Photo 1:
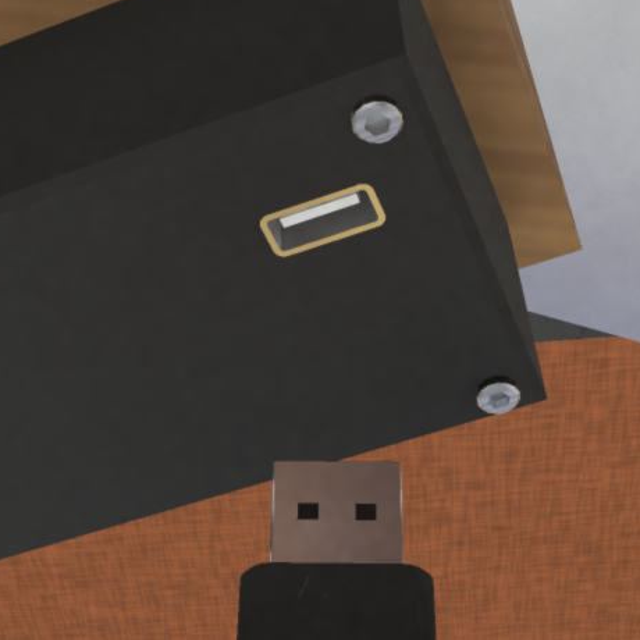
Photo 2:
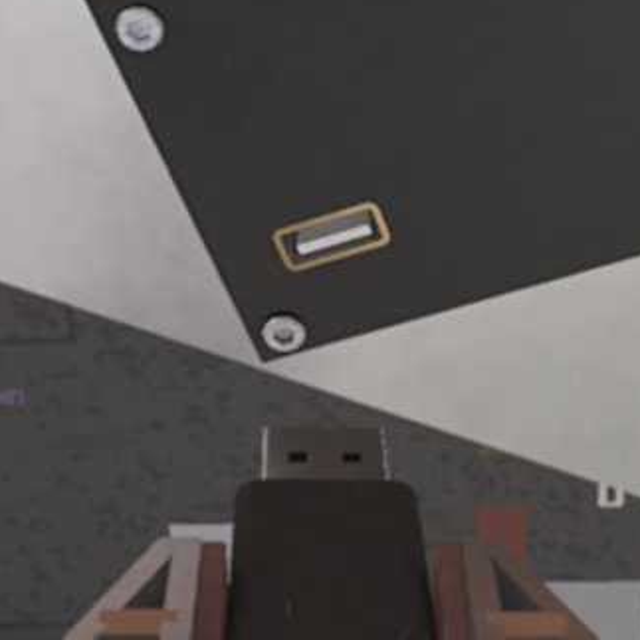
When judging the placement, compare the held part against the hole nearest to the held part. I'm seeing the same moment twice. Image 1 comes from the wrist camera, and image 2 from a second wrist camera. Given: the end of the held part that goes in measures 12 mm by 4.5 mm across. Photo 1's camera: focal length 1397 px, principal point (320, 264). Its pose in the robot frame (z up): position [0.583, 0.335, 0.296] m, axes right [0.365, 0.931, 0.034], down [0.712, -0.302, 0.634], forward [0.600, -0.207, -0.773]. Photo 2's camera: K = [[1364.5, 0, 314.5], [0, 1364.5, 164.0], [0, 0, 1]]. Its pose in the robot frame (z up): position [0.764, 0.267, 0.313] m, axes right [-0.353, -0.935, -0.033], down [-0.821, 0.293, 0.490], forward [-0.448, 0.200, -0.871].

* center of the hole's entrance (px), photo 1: (322, 220)
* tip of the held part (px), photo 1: (336, 472)
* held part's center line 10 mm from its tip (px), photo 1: (336, 566)
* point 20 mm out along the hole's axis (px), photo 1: (329, 335)
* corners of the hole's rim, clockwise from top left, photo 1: (265, 221), (365, 188), (380, 219), (281, 252)
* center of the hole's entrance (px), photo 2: (331, 237)
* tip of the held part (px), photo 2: (323, 445)
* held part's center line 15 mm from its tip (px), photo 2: (326, 535)
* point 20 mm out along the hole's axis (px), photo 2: (327, 331)
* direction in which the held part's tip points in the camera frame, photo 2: [-0.01, -0.36, 0.93]
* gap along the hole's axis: 39.4 mm
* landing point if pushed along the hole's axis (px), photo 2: (331, 237)
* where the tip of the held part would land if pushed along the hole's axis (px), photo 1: (322, 220)
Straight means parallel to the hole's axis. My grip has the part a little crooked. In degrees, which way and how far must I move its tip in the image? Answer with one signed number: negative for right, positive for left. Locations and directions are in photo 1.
3°
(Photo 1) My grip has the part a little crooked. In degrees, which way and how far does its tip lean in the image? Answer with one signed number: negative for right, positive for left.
-3°
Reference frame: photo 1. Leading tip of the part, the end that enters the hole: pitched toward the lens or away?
Toward the lens
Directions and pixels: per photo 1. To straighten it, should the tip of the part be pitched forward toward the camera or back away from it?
The tip should be pitched back away from the camera.
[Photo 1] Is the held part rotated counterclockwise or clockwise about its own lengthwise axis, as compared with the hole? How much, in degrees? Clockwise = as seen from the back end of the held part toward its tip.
21° clockwise
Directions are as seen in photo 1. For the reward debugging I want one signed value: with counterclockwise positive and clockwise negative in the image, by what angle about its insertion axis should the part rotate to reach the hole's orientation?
21°
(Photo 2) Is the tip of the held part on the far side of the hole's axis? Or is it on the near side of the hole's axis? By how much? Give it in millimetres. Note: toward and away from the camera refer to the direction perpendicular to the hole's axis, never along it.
0.0 mm
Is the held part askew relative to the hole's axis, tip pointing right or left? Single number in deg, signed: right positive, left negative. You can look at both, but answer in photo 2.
-2
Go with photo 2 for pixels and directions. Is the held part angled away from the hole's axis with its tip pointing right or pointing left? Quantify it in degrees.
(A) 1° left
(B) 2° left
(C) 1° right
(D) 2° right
B
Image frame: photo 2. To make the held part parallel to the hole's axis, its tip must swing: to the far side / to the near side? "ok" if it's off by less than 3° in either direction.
near side
